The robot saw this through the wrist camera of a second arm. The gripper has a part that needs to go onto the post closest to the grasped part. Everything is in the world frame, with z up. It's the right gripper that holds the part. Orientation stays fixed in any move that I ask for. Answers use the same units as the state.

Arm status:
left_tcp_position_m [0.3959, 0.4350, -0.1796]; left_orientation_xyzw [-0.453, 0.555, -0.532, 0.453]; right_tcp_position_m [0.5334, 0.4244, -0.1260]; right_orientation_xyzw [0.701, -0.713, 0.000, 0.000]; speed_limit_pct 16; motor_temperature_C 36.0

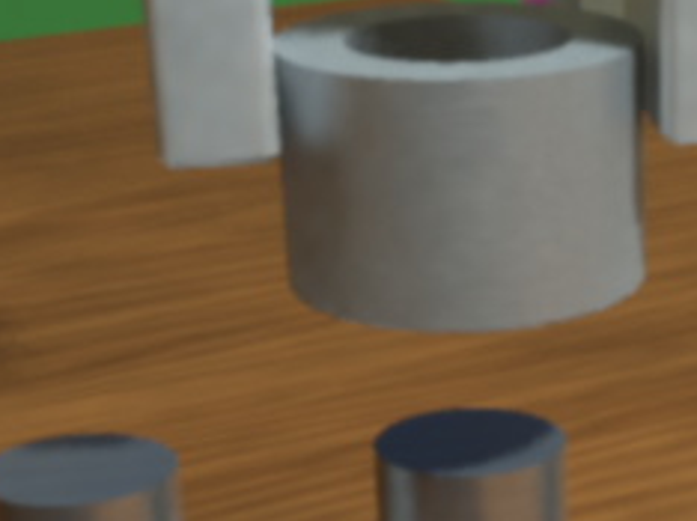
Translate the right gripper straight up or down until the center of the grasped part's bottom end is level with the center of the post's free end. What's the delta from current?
[0.0000, 0.0000, -0.0159]
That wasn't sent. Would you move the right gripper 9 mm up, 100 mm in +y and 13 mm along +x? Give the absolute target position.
[0.5464, 0.5244, -0.1170]
